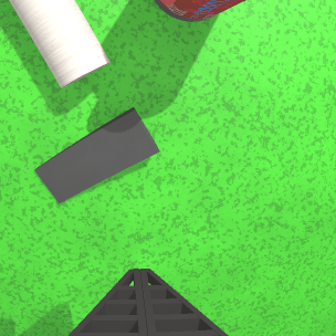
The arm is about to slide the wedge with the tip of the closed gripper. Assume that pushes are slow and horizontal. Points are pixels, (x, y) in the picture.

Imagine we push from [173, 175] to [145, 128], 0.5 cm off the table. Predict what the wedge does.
It slides, and turns counterclockwise by about 25° (seen from above).

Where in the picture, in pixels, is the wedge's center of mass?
[106, 150]

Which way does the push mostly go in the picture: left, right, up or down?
up
